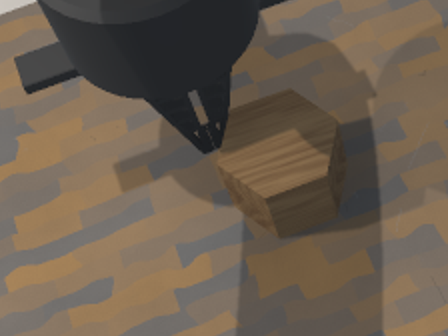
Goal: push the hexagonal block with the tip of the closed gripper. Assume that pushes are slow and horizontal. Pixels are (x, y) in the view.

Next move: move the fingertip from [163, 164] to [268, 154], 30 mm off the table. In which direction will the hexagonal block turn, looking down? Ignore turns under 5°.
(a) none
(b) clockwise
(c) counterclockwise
a
